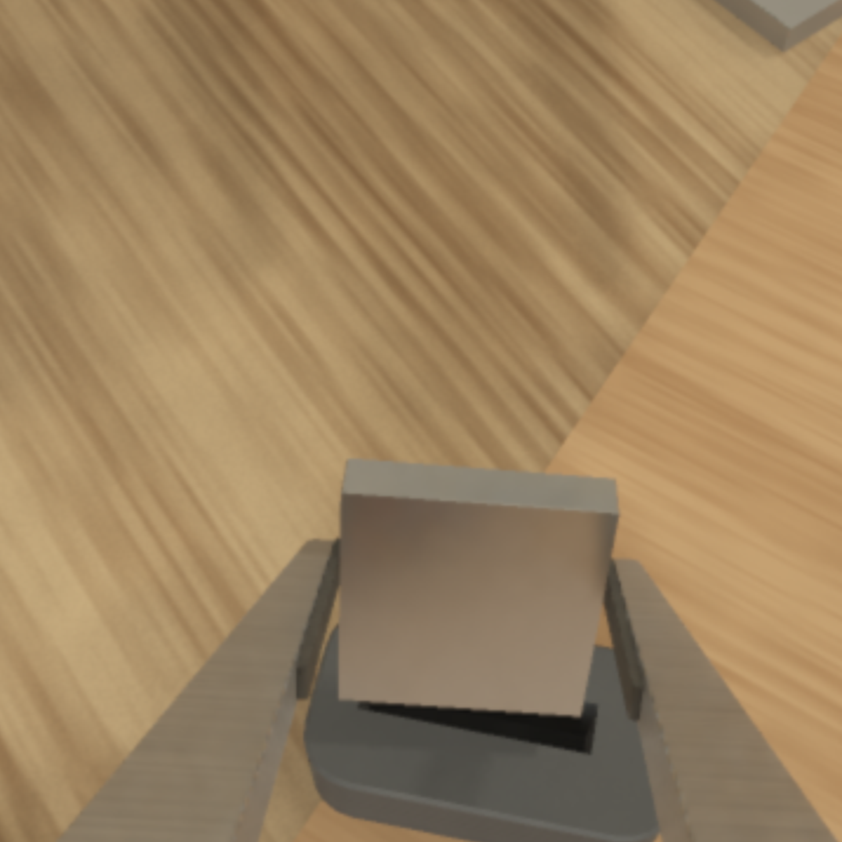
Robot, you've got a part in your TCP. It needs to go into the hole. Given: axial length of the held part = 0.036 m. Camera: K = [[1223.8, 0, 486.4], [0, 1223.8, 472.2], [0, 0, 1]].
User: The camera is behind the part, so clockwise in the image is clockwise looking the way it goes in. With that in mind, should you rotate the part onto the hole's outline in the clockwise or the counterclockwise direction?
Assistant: Rotate it in the clockwise direction.

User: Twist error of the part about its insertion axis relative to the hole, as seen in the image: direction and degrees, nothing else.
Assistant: counterclockwise 8°

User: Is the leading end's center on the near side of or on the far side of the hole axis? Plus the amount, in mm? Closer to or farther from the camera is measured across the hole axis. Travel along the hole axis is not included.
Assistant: near side, 0.7 mm

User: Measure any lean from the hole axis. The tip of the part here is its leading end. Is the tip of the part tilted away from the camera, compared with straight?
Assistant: No

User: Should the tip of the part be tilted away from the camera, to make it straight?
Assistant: Yes
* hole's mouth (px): (478, 706)
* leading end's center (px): (460, 690)
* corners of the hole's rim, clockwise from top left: (369, 659), (598, 704), (591, 754), (357, 708)
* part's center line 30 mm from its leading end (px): (477, 520)
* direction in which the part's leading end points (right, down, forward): [-0.08, 0.78, 0.61]
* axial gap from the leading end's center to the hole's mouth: 7.6 mm
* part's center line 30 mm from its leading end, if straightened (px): (469, 598)
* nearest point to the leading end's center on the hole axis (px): (481, 687)
